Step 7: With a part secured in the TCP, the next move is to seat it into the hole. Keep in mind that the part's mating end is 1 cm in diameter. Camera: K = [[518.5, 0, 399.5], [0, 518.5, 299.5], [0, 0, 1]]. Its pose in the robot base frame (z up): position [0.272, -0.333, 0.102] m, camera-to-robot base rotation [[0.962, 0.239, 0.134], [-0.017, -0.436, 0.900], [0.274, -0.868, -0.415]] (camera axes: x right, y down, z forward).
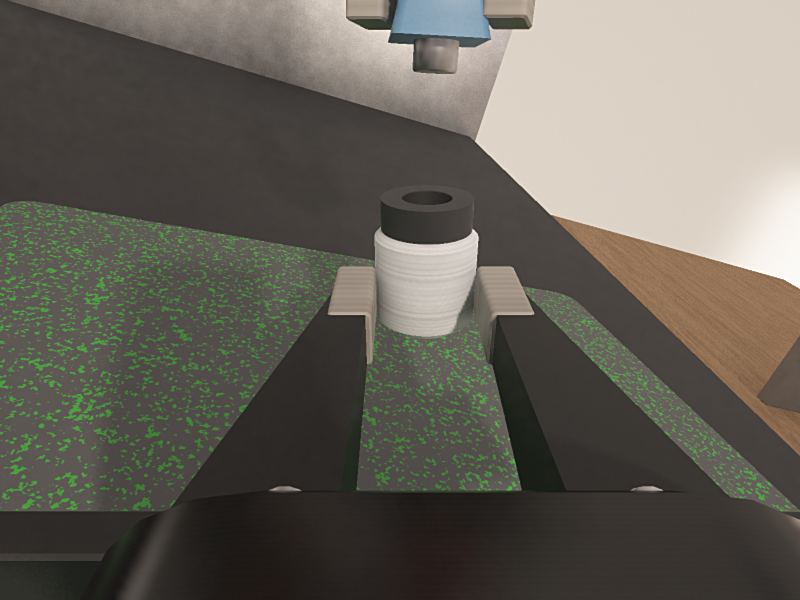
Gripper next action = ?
Tilt the part's tail end 2 degrees left and 7 degrees toward the camera, pivoting on its tip. Move the part 0.09 cm left and 1.07 cm toward the camera. Then slide it straight in.

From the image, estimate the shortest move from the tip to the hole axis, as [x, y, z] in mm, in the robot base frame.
[-1.6, -10.6, -0.7]

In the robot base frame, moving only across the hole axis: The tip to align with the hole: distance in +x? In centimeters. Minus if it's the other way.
-0.16

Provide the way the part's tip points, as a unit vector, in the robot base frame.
[0.23, -0.09, -0.97]
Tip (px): (434, 72)
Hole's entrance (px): (427, 197)
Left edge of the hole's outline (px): (402, 197)
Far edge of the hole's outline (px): (427, 190)
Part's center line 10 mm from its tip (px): (437, 21)
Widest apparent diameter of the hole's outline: 50 px
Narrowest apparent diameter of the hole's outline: 14 px
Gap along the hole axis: 2.54 cm
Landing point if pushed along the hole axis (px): (431, 185)
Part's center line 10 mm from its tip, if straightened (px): (435, 21)
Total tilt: 7 degrees
